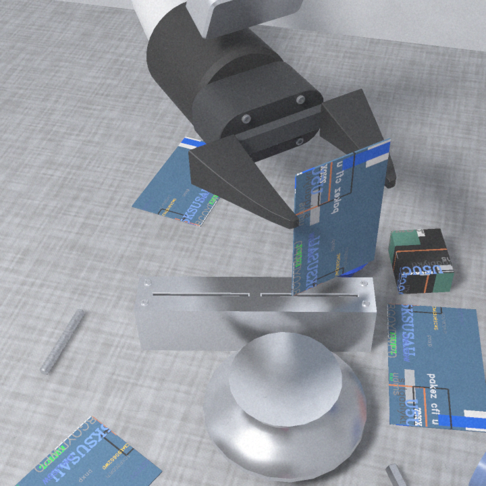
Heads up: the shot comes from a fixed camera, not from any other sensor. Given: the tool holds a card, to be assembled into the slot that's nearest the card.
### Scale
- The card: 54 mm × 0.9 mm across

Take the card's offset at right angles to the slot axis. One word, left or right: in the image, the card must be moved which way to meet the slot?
left
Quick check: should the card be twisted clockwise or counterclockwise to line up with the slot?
clockwise
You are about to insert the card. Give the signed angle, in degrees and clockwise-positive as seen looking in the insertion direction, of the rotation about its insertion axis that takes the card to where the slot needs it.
+31°
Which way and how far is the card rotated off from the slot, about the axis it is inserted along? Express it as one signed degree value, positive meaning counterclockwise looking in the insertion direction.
+31°
